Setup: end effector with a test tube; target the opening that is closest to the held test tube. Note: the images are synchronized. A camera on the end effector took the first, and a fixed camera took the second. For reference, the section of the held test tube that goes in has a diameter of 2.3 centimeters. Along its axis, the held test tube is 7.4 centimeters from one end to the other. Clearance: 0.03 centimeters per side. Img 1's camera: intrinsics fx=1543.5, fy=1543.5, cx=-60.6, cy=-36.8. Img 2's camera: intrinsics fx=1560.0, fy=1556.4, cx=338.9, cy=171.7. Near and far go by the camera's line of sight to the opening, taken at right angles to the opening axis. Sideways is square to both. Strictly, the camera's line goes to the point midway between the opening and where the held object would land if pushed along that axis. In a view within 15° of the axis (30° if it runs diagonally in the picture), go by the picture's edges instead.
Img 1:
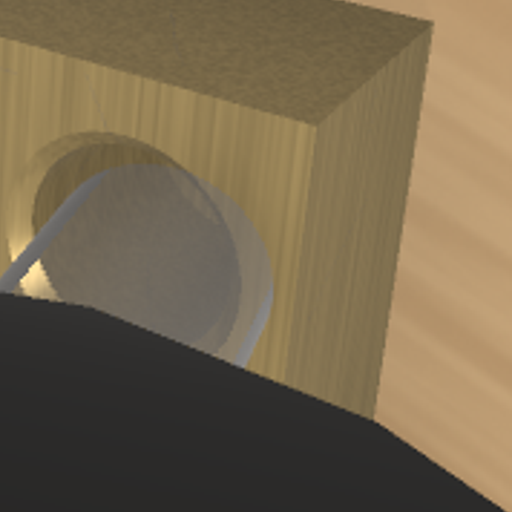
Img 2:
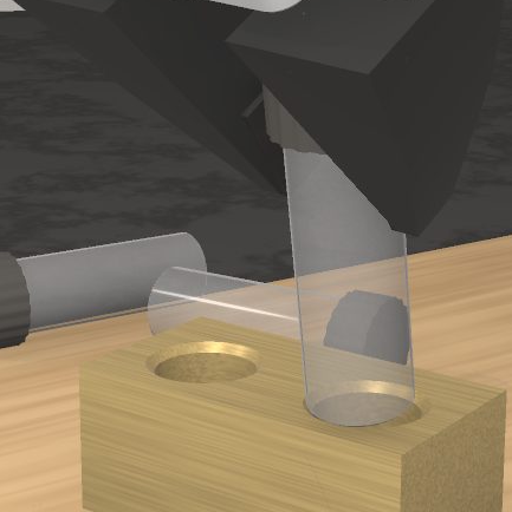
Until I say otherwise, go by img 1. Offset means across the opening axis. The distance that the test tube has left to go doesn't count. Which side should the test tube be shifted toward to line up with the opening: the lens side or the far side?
the far side
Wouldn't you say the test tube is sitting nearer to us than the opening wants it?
Yes
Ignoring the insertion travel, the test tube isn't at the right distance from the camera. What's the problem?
It's too close to the camera.
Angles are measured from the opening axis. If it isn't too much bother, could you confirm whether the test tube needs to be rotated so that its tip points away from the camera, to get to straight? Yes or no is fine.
No
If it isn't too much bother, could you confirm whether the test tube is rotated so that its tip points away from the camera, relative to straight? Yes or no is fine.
Yes
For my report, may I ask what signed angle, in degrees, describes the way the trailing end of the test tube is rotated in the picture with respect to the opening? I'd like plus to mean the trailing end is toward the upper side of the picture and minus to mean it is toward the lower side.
-8°
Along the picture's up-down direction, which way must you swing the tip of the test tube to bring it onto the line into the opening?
Downward
